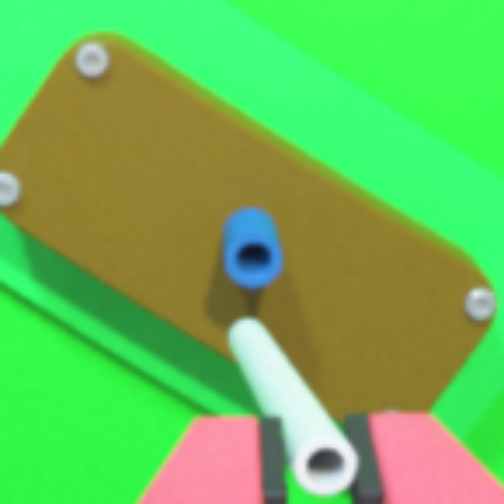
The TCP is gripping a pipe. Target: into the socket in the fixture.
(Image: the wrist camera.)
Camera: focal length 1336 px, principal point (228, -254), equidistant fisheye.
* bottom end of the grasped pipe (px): (247, 338)
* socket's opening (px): (253, 259)
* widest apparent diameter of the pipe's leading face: 37 px
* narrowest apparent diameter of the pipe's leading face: 36 px
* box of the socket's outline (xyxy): [236, 243, 271, 276]
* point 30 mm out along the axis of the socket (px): (261, 313)
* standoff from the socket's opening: 25.7 mm
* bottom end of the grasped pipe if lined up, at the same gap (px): (260, 305)
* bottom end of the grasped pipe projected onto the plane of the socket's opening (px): (242, 289)
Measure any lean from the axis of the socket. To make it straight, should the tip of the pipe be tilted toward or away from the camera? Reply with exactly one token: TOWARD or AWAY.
TOWARD
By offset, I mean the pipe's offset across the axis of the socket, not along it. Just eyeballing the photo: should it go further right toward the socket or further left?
It should go further right.
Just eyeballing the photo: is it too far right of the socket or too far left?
It's too far left.
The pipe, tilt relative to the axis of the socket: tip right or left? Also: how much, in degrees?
left, 4°
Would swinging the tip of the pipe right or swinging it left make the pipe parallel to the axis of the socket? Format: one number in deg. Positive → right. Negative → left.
4
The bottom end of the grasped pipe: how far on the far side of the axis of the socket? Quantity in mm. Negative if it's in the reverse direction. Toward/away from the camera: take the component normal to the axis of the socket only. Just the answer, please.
5.5
